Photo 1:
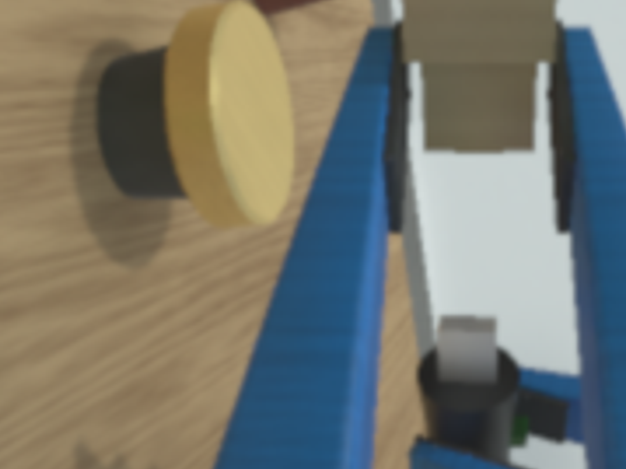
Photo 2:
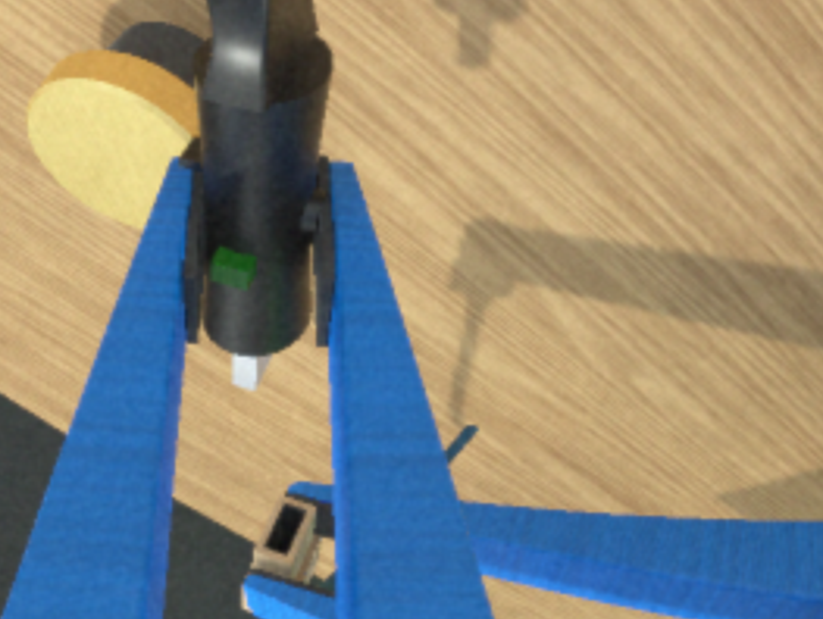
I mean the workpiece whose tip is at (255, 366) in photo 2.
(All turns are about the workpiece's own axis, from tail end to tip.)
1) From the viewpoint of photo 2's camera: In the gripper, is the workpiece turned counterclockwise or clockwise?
clockwise

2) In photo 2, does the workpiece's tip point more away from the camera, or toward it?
away

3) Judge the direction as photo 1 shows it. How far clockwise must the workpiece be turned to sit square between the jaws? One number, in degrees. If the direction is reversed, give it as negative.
19
